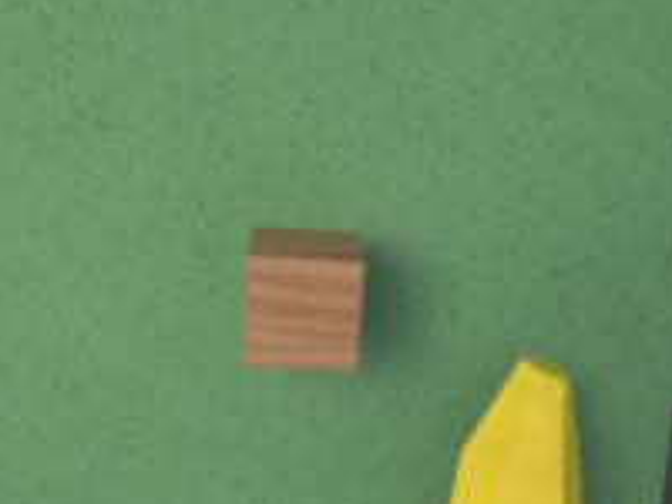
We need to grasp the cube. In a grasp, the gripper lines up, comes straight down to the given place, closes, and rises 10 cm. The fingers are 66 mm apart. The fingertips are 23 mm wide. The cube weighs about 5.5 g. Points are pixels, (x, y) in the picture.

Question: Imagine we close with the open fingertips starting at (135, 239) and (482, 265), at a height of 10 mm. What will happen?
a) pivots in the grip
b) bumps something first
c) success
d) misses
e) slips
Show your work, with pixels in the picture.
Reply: Way in: clear.
The fingers overlap it by 11 mm from their tips.
Width at the pads: 20 mm
Once gripped, the pads press on it head-on.
Weight: about 5.5 g
Center of mass: (302, 296), 6 mm horizontally from the middle of where it's gripped
The pads can hold that.
Answer: c
